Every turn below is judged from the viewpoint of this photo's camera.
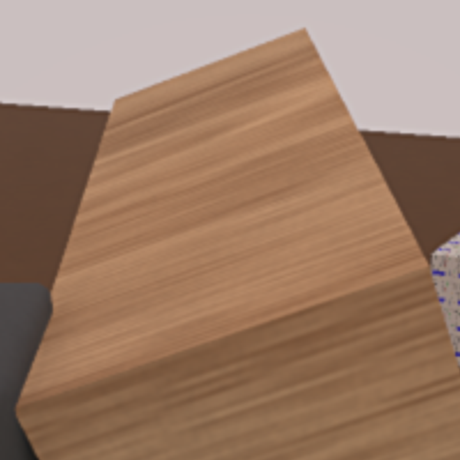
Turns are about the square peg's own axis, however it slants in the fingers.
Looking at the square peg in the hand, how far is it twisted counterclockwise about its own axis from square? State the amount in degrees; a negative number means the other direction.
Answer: 19.7
